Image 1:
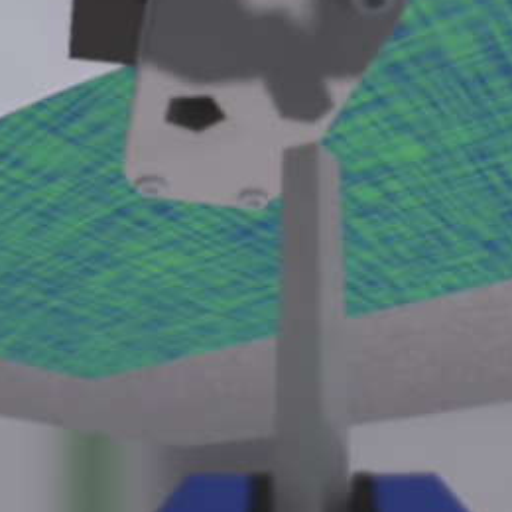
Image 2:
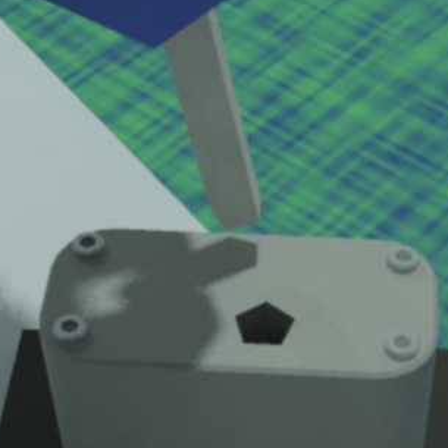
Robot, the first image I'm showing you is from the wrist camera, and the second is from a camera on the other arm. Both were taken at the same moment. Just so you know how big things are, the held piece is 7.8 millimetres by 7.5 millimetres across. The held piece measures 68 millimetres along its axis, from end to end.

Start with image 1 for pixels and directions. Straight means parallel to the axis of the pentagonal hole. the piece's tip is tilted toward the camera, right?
no
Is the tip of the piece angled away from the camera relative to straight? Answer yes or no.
yes
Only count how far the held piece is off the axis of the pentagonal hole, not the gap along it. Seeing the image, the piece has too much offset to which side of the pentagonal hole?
The right
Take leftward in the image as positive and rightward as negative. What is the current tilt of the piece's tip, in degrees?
-2.5°
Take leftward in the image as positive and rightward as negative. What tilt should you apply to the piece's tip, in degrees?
2.5°
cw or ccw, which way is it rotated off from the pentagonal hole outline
ccw
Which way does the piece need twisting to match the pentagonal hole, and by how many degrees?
Clockwise, 19.9°
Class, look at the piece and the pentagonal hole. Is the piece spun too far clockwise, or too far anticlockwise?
anticlockwise
